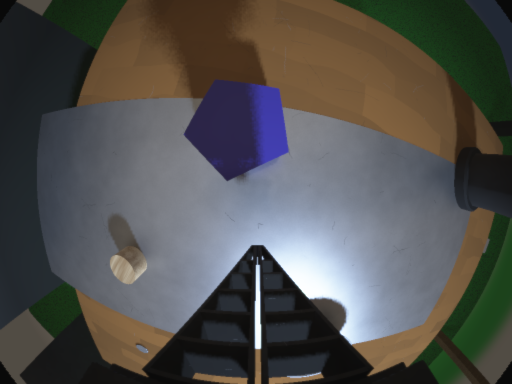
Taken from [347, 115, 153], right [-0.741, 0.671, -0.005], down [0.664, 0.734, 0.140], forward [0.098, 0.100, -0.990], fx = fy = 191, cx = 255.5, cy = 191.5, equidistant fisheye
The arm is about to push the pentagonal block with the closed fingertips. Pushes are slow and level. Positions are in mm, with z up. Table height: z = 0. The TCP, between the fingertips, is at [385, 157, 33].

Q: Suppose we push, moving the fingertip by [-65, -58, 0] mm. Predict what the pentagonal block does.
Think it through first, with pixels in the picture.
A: The push goes from [257, 249] to [272, 118].
In the picture, it goes mostly up.
The center of mass is at [240, 130].
The push's line passes right of the center of mass.
Pushing up, right of the center of mass, turns it counterclockwise.
Answer: It slides, and turns counterclockwise by about 40° (seen from above).

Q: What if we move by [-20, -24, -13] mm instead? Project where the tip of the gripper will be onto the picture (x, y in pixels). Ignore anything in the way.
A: [255, 201]

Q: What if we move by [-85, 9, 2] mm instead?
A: [358, 176]

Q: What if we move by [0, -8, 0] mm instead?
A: [249, 241]
